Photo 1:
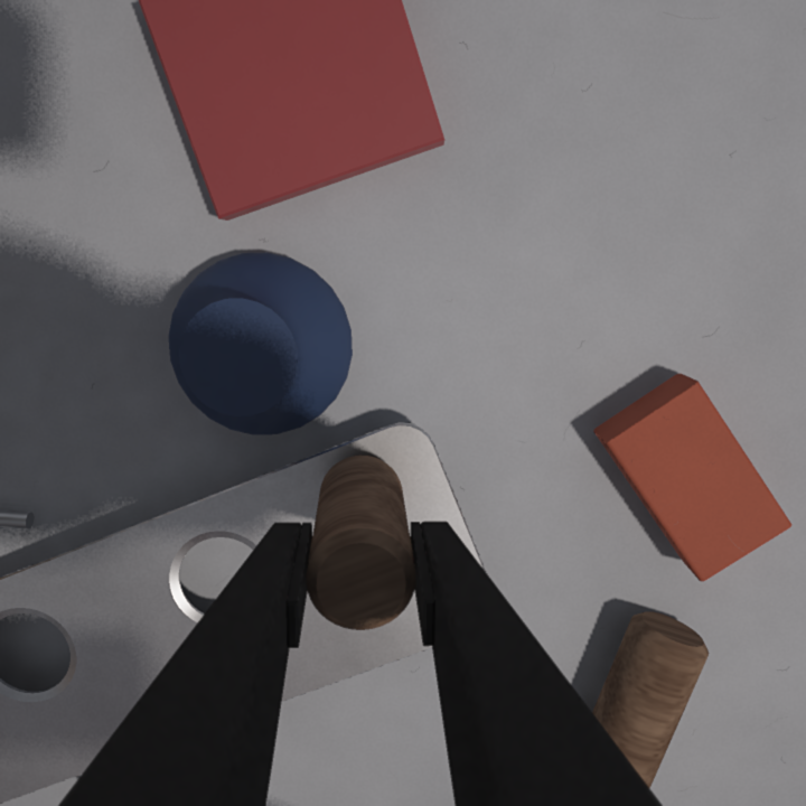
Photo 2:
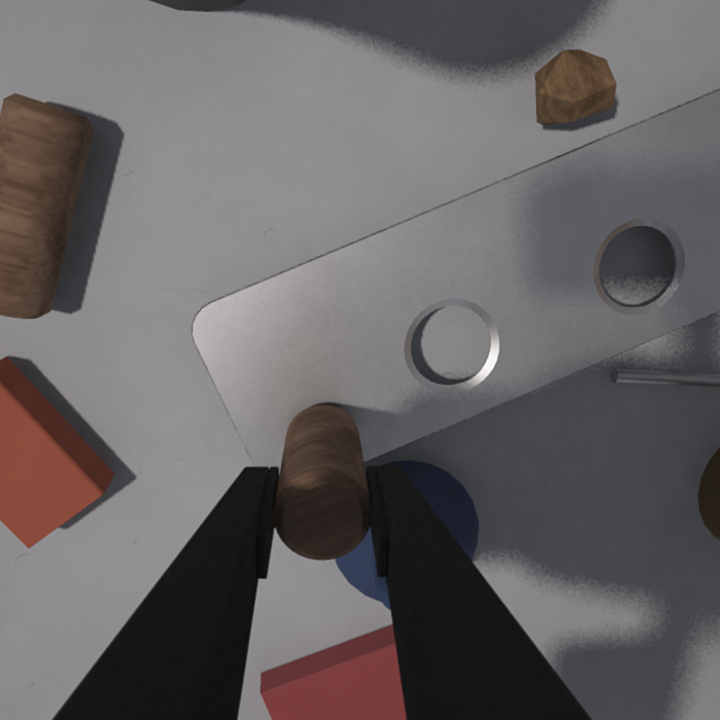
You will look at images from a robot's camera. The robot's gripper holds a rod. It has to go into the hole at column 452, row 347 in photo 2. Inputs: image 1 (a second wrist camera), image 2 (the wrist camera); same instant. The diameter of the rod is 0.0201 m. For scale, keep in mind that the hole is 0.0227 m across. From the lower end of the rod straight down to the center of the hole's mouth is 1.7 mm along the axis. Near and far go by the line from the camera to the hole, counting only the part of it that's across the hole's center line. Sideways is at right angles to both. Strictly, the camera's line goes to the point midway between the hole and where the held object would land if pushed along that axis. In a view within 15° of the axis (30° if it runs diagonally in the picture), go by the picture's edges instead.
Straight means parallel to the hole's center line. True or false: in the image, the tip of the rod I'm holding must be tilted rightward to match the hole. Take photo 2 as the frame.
False
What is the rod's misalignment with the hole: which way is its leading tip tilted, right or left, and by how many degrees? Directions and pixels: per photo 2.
Right, 3 degrees
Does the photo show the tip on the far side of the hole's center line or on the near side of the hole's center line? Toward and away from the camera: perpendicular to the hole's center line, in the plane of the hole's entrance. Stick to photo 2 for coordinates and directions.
far side
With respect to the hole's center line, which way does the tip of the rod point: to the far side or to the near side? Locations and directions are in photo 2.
far side
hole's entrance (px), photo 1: x=221, y=581
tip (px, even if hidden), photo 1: x=361, y=492
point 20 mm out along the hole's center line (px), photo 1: x=199, y=617
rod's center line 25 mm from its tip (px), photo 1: x=361, y=530
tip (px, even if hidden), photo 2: x=322, y=438
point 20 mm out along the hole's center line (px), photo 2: x=472, y=365
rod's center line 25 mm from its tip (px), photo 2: x=322, y=472
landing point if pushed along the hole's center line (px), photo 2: x=322, y=435
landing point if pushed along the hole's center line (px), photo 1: x=361, y=490
